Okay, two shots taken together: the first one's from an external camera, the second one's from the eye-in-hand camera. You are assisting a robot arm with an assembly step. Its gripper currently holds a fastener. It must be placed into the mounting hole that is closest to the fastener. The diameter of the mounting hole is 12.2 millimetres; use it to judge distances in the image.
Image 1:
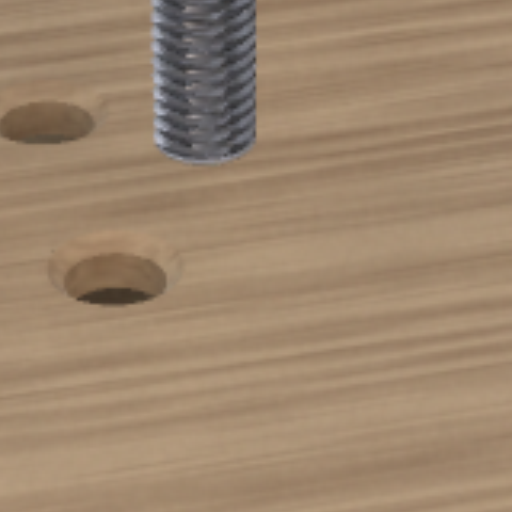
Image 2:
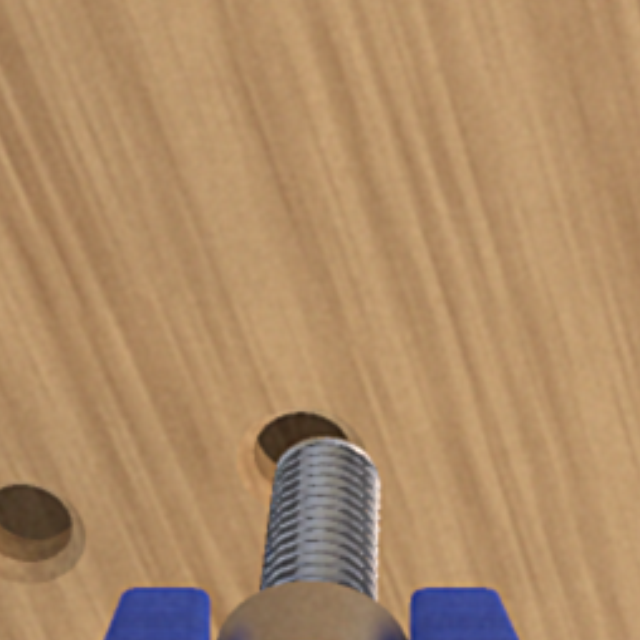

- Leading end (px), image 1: [205, 142]
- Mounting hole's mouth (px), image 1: [115, 267]
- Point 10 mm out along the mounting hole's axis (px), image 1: [113, 195]
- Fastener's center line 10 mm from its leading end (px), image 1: [204, 64]
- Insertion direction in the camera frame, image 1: [0.03, 0.85, 0.53]
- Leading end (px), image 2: [326, 479]
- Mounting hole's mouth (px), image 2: [302, 462]
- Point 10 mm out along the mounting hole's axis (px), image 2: [298, 509]
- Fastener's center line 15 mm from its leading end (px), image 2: [320, 562]
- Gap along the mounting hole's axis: 19.6 mm
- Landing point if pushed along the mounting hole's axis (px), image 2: [331, 387]
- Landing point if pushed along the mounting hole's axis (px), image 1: [206, 286]

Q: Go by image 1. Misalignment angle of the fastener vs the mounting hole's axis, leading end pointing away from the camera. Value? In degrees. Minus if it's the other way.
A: -1

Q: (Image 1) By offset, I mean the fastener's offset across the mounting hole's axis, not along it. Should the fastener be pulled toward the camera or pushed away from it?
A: pushed

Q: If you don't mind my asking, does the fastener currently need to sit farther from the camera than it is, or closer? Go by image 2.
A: farther

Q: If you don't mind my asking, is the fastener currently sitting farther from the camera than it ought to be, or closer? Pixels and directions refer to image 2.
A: closer
